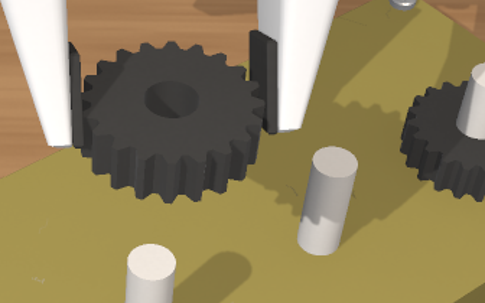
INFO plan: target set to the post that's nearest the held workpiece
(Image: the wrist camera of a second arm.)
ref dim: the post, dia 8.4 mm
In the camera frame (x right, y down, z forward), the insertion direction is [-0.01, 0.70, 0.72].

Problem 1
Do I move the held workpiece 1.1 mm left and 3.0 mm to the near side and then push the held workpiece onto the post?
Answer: Yes. It's already straight, so go ahead.
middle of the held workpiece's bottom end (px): (168, 139)
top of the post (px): (151, 261)
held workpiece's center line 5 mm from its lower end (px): (170, 115)
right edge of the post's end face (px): (175, 263)
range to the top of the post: 21.4 cm
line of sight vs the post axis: 41 degrees
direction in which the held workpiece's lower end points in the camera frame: [-0.01, 0.70, 0.72]
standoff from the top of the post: 26.5 mm
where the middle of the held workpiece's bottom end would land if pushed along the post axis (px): (159, 249)
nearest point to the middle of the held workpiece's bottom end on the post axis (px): (160, 151)
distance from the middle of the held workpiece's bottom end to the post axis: 3.2 mm
